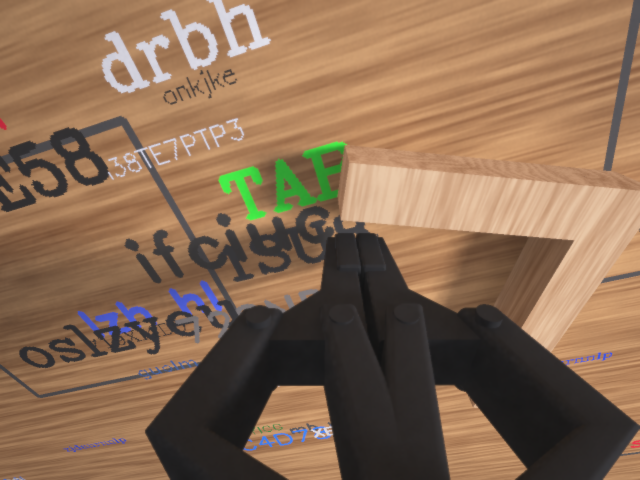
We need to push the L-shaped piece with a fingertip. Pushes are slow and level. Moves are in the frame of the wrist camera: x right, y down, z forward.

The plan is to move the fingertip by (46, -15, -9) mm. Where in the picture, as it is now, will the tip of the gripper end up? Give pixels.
(537, 200)

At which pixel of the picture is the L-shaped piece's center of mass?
(507, 267)

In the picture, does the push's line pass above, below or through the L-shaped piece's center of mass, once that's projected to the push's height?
Above it

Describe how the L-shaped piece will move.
It slides, and turns clockwise by about 25° (seen from above).
